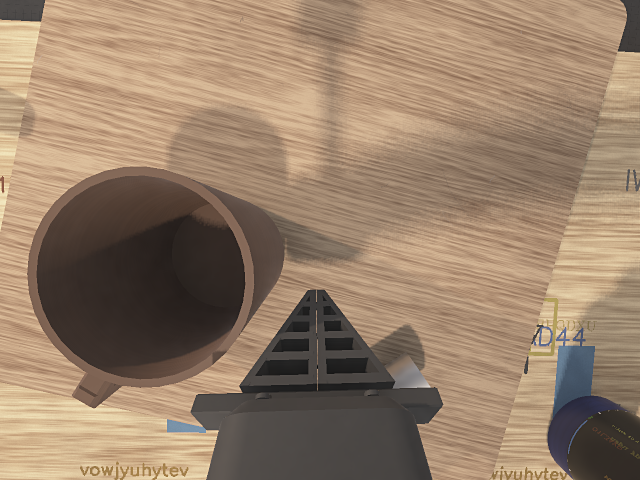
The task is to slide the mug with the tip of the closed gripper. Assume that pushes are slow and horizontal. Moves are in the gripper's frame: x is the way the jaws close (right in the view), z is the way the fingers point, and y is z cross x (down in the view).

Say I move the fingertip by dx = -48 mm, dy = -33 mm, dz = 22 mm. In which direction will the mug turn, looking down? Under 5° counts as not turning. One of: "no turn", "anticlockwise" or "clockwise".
anticlockwise
